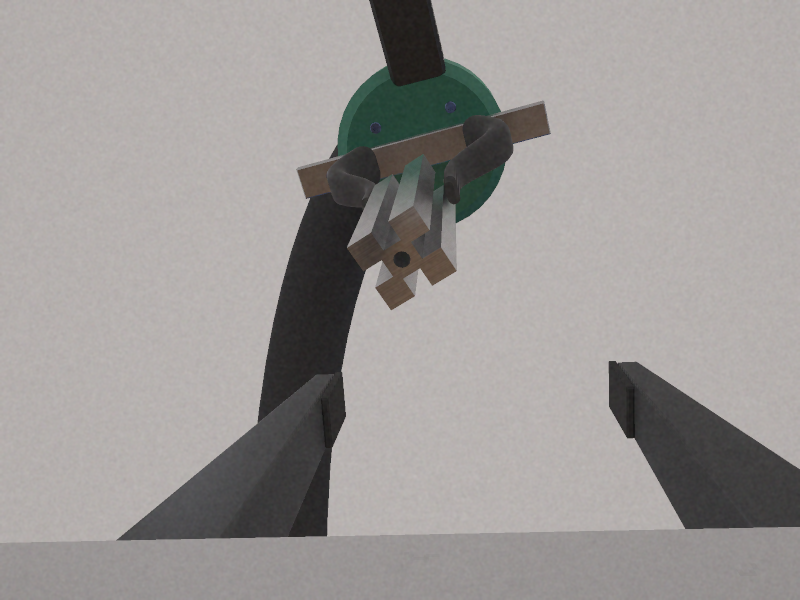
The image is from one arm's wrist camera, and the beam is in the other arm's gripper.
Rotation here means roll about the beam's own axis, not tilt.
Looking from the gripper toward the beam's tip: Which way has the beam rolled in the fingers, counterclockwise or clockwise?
Clockwise
